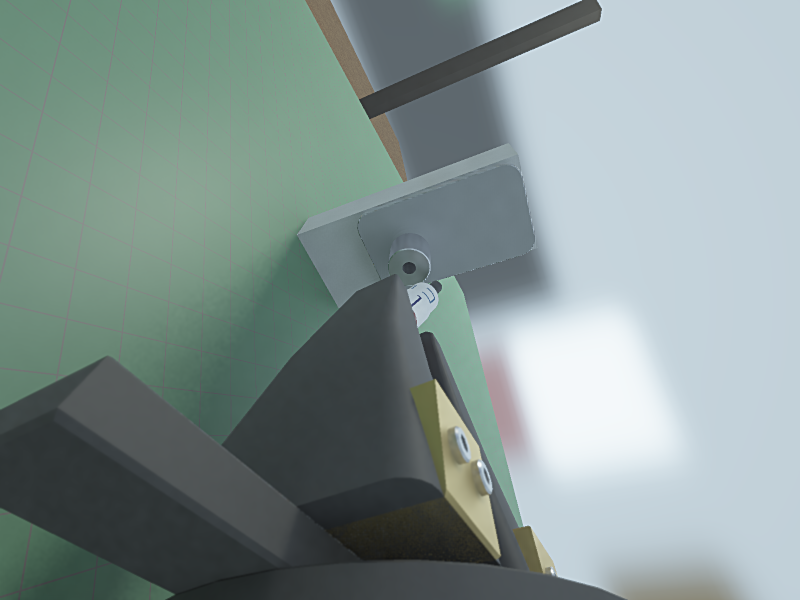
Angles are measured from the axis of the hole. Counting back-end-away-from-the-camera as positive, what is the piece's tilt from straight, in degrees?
-13 degrees
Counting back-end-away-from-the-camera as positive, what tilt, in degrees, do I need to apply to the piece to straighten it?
13 degrees
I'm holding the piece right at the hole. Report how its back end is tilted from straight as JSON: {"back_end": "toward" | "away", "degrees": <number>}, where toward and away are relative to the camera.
{"back_end": "toward", "degrees": 13}
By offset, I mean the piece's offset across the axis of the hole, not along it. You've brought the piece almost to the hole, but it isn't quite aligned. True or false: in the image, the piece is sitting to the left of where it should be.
False
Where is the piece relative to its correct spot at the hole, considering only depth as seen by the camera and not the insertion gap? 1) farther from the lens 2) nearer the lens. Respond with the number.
1
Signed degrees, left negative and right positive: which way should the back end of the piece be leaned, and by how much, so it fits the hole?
+22°
